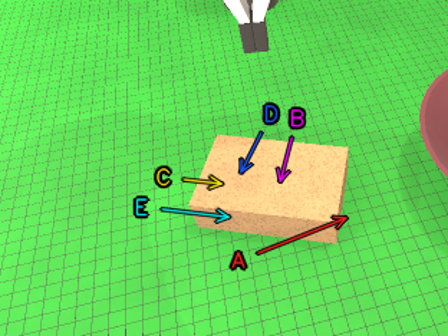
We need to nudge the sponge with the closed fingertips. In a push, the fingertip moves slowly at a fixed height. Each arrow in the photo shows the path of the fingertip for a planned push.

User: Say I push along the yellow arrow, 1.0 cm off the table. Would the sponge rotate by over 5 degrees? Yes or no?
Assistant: No
